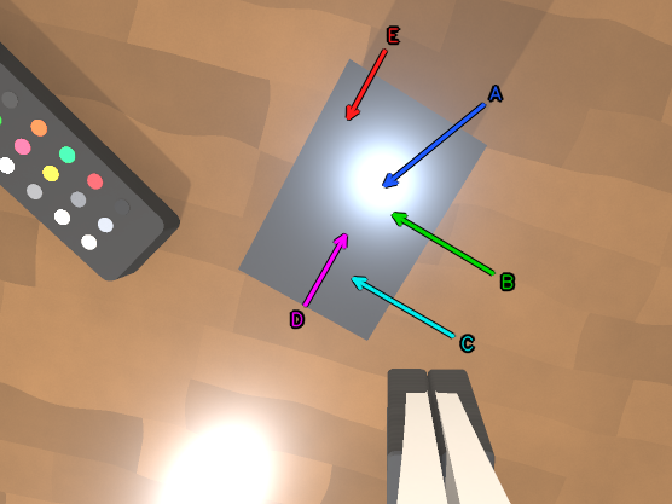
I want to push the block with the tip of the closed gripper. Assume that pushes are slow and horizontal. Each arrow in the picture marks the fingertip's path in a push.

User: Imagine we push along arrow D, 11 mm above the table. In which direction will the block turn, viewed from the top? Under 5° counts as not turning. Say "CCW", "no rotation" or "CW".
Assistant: no rotation
